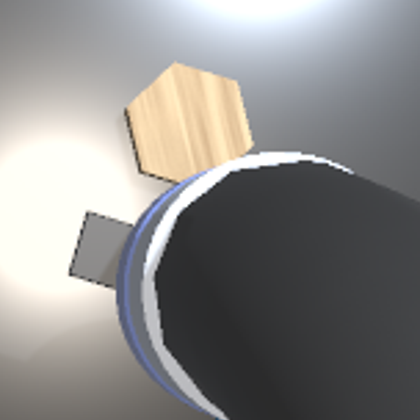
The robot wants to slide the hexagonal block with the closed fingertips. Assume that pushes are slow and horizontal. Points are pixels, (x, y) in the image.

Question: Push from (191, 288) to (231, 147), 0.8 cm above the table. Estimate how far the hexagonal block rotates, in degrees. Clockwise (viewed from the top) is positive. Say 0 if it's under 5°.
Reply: -36

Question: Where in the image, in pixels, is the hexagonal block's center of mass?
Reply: (187, 127)

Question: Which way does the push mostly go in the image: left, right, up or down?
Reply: up
